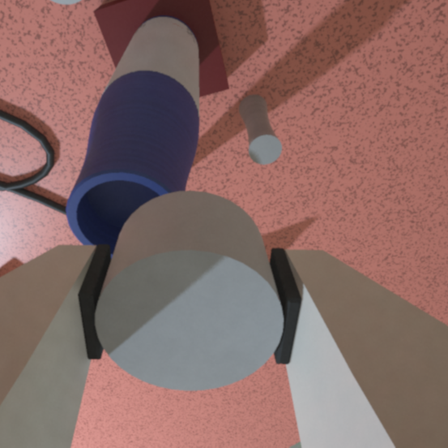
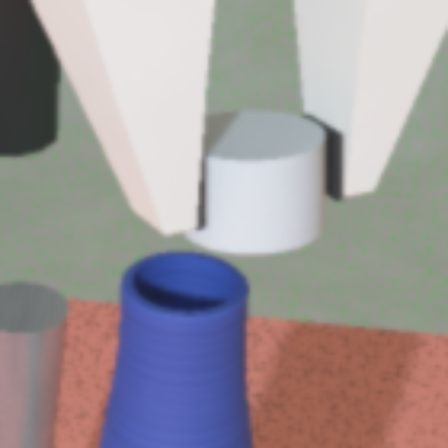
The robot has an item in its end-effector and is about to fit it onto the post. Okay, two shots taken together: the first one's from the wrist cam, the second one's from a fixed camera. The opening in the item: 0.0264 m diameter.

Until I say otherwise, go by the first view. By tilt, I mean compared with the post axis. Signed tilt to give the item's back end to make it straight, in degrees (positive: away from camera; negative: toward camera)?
+8°

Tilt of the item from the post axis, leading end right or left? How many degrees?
Right, 1°

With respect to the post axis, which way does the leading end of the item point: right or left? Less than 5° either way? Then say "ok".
ok
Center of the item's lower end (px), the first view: (190, 256)
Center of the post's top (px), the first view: (124, 221)
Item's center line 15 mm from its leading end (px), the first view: (189, 308)
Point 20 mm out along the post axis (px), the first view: (108, 290)
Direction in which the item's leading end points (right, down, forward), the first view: [0.02, -0.48, 0.88]
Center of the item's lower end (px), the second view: (252, 226)
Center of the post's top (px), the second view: (185, 282)
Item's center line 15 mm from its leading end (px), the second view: (251, 156)
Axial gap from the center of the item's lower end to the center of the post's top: 10.2 mm
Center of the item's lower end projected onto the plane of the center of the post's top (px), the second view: (249, 269)
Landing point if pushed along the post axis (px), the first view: (190, 224)
